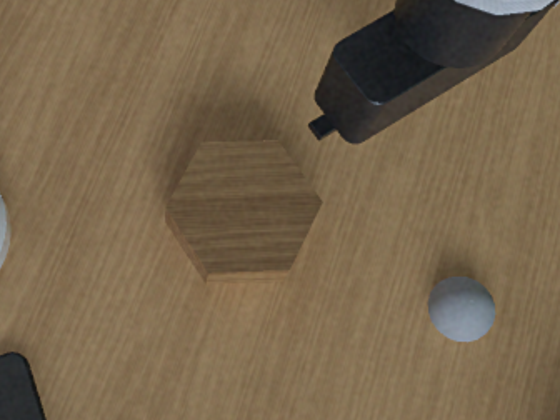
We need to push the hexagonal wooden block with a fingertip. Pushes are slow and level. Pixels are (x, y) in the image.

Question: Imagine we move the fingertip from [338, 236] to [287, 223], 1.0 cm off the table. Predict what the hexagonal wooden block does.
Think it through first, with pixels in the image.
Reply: In the image, it goes mostly left.
The center of mass is at [241, 212].
The push's line passes through the center of mass.
Pushing left, through the center of mass, slides it with almost no turn.
Answer: It slides along with almost no turn.
